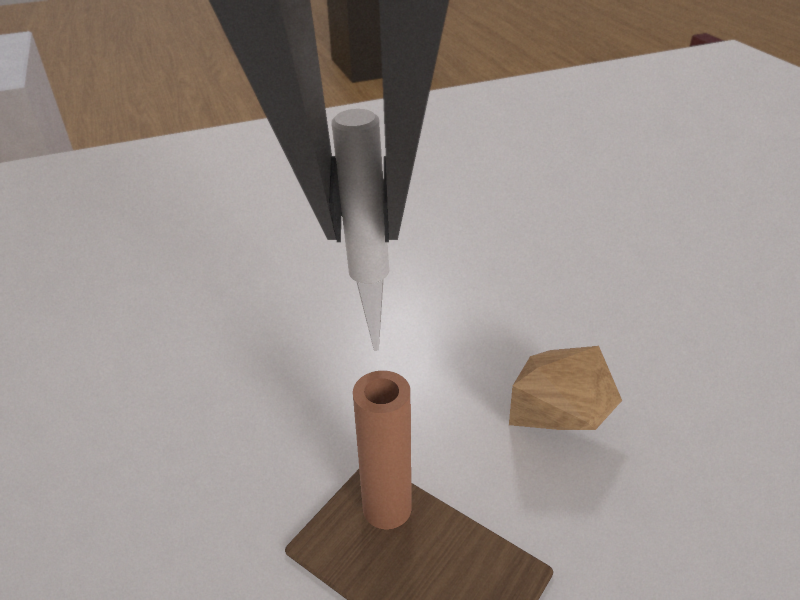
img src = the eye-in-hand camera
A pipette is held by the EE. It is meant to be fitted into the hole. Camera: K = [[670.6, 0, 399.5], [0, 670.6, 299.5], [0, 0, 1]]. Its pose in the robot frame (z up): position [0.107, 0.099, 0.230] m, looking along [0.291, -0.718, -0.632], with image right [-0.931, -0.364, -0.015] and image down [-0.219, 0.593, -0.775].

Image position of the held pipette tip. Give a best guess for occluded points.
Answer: (376, 349)

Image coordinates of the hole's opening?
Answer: (381, 391)

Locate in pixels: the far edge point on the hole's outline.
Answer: (381, 378)

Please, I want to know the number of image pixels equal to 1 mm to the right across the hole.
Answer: 3.1

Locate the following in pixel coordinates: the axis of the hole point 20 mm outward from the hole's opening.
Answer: (379, 346)

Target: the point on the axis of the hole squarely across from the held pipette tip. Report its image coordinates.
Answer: (381, 387)

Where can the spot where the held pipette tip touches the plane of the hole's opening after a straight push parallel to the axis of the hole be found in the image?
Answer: (376, 352)

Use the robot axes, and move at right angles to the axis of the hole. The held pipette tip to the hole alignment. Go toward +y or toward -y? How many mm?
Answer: +y, 16.2 mm

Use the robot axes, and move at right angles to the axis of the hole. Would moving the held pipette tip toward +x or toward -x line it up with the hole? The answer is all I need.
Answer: -x

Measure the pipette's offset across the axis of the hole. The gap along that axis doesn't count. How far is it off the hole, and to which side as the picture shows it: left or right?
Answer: 1.1 mm to the left

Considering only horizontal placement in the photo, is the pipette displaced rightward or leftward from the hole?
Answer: It's displaced leftward.

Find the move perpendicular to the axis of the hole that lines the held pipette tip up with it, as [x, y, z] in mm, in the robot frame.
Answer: [-8.7, 16.2, 0.0]

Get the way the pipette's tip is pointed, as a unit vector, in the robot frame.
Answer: [-0.02, -0.02, -1.00]

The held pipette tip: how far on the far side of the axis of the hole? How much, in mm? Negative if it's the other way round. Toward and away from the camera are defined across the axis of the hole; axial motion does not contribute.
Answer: 18.4

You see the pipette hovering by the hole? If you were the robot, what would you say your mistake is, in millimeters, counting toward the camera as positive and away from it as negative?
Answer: -18.4 mm

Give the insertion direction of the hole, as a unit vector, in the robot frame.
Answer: [0.00, 0.00, -1.00]

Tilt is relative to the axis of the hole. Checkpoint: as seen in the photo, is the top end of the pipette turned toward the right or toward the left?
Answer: left

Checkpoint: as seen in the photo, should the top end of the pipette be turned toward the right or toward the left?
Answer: right

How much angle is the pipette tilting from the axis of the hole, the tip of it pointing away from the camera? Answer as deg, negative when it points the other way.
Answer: 0.2

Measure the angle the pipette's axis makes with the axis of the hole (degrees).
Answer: 1.7°
